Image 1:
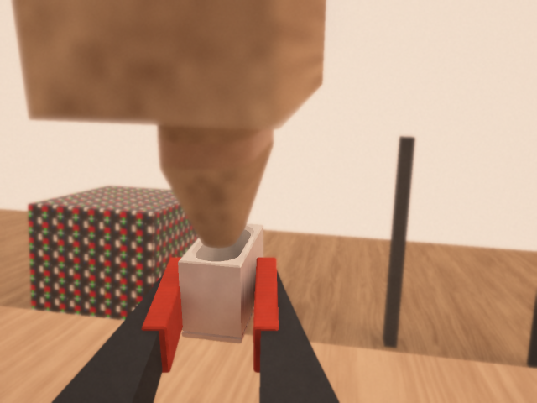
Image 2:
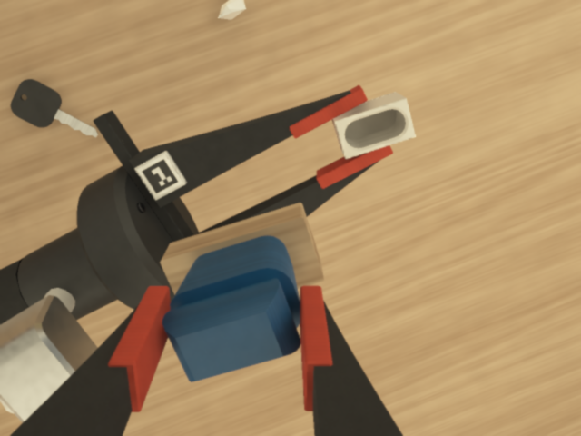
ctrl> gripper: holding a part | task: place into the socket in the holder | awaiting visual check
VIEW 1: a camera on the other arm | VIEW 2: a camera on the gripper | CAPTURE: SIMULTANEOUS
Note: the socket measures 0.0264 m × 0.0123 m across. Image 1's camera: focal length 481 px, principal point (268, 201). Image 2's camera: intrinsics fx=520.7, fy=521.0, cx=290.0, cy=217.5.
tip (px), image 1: (224, 233)
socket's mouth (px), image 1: (224, 240)
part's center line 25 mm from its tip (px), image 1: (220, 60)
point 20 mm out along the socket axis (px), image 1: (223, 174)
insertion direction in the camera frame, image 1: [-0.01, 0.95, 0.31]
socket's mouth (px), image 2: (375, 129)
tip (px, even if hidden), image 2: (249, 231)
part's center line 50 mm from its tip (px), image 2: (239, 292)
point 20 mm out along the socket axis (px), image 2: (383, 139)
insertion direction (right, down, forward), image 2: [-0.01, -0.34, 0.94]
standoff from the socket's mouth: 0.028 m
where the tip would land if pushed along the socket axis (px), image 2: (253, 208)
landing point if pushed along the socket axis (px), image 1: (227, 386)
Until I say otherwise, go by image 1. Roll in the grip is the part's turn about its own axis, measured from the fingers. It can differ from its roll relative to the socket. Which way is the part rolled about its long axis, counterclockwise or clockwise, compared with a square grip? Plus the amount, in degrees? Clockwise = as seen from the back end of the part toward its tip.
counterclockwise, 18.2 degrees
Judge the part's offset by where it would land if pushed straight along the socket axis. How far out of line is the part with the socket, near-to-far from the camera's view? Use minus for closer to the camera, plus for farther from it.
-63 mm
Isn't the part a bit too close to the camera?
Yes
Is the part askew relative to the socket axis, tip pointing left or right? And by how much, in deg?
right, 0.1 degrees
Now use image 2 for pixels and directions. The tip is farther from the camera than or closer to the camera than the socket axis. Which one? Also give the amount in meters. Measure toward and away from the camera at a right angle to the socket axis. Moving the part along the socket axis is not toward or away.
farther, 0.024 m
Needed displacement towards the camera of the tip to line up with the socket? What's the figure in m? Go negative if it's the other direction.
0.024
